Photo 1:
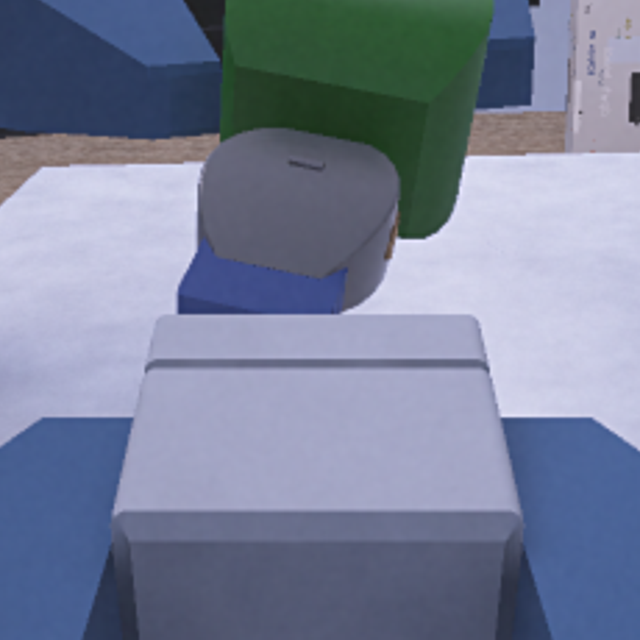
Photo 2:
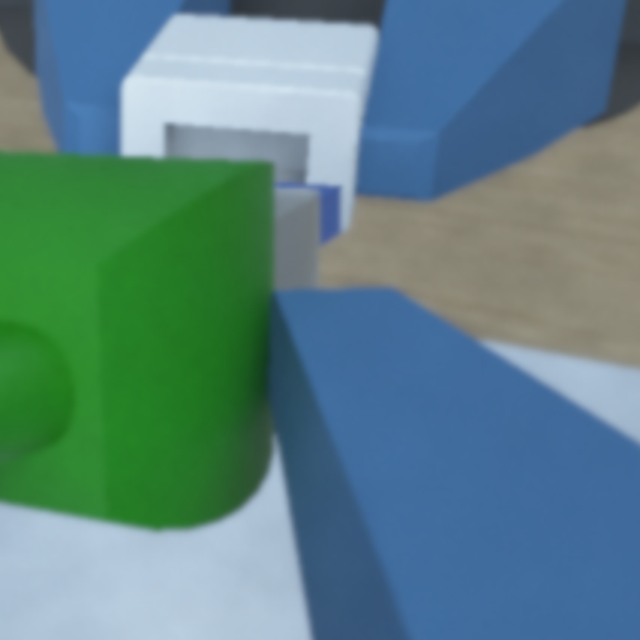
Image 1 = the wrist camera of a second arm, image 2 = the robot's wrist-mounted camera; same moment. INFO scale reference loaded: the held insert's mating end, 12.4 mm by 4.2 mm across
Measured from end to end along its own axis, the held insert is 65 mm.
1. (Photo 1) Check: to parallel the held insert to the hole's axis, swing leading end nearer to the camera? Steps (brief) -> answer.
Leading end at [249, 329]
50 mm back along its center line: [370, 46]
If it were straight, that would be at [269, 113]
The difference has a component of 78.0 px nearer to the camera
At about 8.82 px/mm, that's 78.0 / 8.82 = 8.8 mm
Its back end leans asin(8.8 / 50) = 10° that way, so its leading end points further from the camera
=> yes
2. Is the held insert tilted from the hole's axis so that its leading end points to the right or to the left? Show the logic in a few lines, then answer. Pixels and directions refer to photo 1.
Leading end at [249, 329]
50 mm back along its center line: [370, 46]
If it were straight, that would be at [269, 113]
The difference has a component of 97.0 px to the right
At about 9.03 px/mm, that's 97.0 / 9.03 = 10.7 mm
Its back end leans asin(10.7 / 50) = 12° that way, so its leading end points to the left
=> left
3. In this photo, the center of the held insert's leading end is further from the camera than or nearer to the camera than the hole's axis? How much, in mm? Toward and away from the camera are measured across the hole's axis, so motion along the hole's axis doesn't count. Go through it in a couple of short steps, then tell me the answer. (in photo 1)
Photo 1: leading end at [249, 329], hole at [317, 399]
Photo 2: leading end at [276, 204], hole at [234, 157]
Let g be the gap along the axis, d the offset away from photo 1's camera, and s the offset to the right in photo 1
s ≈ -5.4 mm
In photo 1 it looks 5.6 mm out along the axis: 0.54 g - 0.84 d - 0.05 s = 5.6
In photo 2 it looks 2.4 mm out along the axis: 0.38 g + 0.85 d + 0.37 s = 2.4
Solving: g = 10.6 mm, d = 0.4 mm
=> 0.4 mm further
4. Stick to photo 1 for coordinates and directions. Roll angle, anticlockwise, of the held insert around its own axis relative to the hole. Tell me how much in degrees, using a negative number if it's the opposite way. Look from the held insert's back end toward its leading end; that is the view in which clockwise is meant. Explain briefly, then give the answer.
Across its leading end, its midline runs from [178, 314] to [320, 345]
Matched to the hole, that would run from [178, 320] to [320, 338]
So it's rolled about 6° anticlockwise
=> 6
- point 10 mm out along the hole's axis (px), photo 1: [317, 332]
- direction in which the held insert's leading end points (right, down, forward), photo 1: [-0.22, 0.65, -0.73]
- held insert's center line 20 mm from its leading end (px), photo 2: [187, 254]
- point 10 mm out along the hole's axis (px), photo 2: [217, 195]
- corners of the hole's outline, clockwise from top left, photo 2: [164, 122], [310, 134], [305, 191], [162, 179]
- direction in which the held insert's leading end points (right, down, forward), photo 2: [0.50, -0.27, 0.83]
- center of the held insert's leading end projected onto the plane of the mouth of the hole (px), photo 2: [291, 162]
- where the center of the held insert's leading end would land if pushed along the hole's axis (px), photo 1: [242, 400]
